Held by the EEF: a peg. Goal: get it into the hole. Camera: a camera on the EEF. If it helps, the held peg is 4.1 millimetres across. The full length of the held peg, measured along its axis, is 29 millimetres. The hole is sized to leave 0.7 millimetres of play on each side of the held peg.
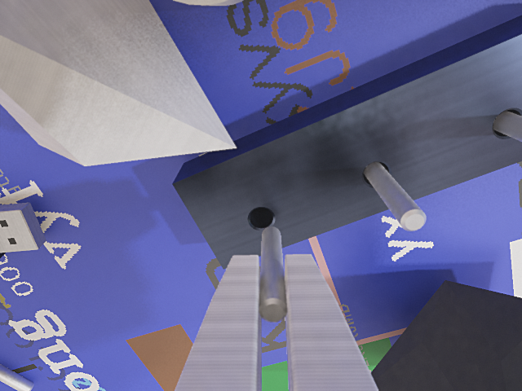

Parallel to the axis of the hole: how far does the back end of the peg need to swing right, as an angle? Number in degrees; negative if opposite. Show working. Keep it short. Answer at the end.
Leading end at [271, 234]
20 mm back along its center line: [272, 281]
If it were straight, that would be at [275, 296]
The difference has a component of 2.1 px left
At about 6.0 px/mm, that's 2.1 / 6.0 = 0.4 mm
Its back end leans asin(0.4 / 20) = 1° that way, so its leading end points right
=> 1
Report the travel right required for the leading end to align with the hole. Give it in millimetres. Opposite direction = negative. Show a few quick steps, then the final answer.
Leading end at [271, 234], hole at [261, 219]
Gap along the axis ≈ 4.3 mm
Pushed straight in, it lands at [270, 224]
Its miss has a component of 9.0 px right
Scale that way ≈ 4.37 px/mm
Offset = 9.0 / 4.37 = 2.1 mm
=> -2.1
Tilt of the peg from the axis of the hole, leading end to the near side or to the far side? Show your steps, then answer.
Leading end at [271, 234]
20 mm back along its center line: [272, 281]
If it were straight, that would be at [275, 296]
The difference has a component of 14.3 px to the near side
At about 4.71 px/mm, that's 14.3 / 4.71 = 3.0 mm
Its back end leans asin(3.0 / 20) = 9° that way, so its leading end points to the far side
=> far side
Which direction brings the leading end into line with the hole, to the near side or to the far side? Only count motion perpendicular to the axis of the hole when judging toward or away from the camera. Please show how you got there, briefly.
Leading end at [271, 234], hole at [261, 219]
Gap along the axis ≈ 4.3 mm
Pushed straight in, it lands at [270, 224]
Its miss has a component of 5.8 px to the far side
Scale that way ≈ 3.8 px/mm
Offset = 5.8 / 3.8 = 1.5 mm
=> near side
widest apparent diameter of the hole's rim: 24 px
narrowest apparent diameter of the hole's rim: 21 px
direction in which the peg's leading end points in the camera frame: [0.03, -0.31, 0.95]
